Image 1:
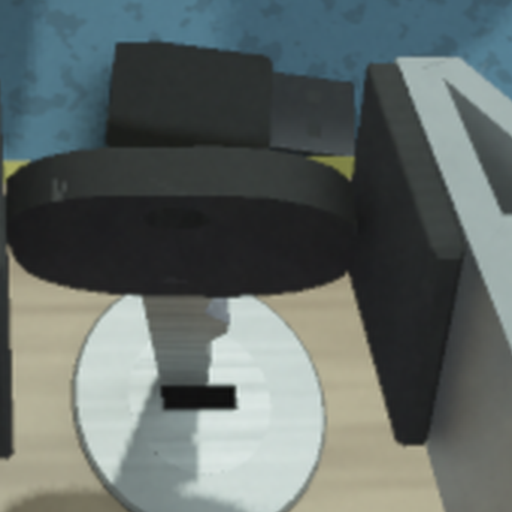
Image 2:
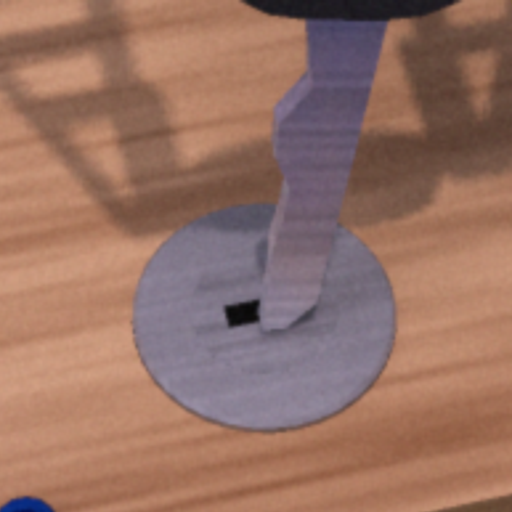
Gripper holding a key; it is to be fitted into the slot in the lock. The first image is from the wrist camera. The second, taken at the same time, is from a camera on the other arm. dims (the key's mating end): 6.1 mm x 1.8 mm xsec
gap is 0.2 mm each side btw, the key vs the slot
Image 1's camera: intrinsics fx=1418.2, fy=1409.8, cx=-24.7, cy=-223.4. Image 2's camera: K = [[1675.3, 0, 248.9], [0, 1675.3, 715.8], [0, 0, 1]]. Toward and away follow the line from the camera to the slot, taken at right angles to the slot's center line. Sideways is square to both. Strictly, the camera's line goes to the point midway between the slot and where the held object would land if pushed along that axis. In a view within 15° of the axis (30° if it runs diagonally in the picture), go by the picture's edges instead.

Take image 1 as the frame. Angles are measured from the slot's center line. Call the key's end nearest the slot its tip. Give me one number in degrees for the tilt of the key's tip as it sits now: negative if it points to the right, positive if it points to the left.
-5.5°
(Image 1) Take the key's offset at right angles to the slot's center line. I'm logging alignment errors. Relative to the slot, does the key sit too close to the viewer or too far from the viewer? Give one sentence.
It sits too far from the viewer.
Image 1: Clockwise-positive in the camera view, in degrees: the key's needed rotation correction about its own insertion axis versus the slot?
-4.8°
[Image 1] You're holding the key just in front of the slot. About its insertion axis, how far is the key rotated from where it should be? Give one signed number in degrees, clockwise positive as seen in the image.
+4.8°
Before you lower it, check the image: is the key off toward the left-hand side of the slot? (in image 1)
Yes
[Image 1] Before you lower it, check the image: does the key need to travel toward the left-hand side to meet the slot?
No
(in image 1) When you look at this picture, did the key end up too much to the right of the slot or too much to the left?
left
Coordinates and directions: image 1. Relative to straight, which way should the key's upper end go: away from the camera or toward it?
Its upper end should go away from the camera.
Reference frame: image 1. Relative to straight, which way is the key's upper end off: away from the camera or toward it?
Its upper end is off toward the camera.
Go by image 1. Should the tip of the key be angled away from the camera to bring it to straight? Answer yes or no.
no
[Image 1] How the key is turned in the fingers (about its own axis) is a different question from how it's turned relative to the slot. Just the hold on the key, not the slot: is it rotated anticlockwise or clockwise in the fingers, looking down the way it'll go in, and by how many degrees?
Clockwise, 4.4°
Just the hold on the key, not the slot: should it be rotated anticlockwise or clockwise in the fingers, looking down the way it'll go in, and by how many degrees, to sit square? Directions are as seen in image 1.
Anticlockwise, 4.4°
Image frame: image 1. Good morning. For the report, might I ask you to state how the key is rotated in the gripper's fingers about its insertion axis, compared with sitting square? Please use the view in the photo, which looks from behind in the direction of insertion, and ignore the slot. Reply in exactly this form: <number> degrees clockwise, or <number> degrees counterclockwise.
4.4 degrees clockwise
